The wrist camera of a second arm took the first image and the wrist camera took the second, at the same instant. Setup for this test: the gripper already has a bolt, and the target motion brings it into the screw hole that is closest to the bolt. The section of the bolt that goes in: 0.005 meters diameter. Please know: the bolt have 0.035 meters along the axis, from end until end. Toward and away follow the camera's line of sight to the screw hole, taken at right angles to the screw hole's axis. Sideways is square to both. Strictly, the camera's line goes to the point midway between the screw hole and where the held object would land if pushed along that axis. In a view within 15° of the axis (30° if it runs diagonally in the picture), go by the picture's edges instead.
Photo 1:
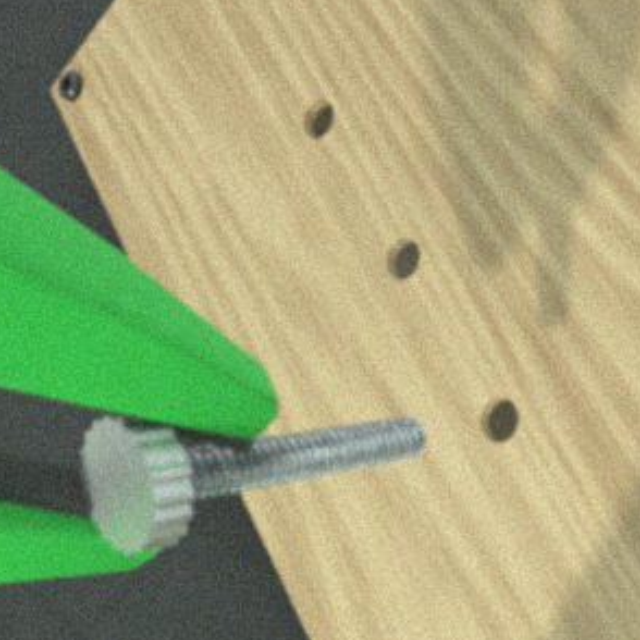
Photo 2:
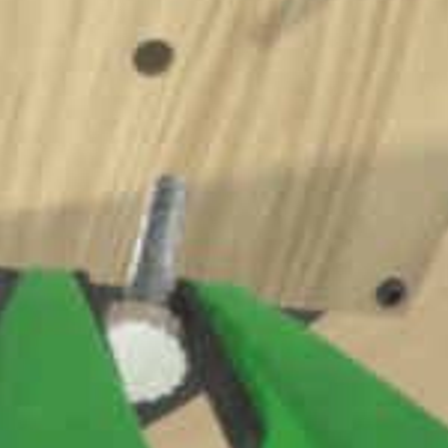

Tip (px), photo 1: (412, 437)
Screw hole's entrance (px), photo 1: (499, 420)
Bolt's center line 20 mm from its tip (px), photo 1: (263, 461)
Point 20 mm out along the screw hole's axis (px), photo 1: (409, 398)
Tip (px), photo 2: (170, 187)
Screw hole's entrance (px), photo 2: (153, 58)
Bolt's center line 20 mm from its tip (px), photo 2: (149, 279)
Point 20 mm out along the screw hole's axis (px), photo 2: (176, 121)
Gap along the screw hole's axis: 25.0 mm
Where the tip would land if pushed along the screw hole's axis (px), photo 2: (143, 101)
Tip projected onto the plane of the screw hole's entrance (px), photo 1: (527, 458)
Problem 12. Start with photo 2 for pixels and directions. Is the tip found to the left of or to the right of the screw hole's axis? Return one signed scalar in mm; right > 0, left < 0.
-3.4
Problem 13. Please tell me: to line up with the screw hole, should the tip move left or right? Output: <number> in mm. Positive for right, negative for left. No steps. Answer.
3.4
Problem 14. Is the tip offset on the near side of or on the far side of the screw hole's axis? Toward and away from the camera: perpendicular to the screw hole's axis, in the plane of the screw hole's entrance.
Far side
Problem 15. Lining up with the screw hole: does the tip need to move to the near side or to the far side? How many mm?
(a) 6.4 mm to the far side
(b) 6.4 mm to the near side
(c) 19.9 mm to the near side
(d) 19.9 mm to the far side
b
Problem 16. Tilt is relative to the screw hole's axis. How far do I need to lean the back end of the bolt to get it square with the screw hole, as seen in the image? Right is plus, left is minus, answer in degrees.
15.6°
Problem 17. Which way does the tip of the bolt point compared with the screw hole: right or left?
Right
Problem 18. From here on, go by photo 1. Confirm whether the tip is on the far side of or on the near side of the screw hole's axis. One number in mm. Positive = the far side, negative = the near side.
-5.8
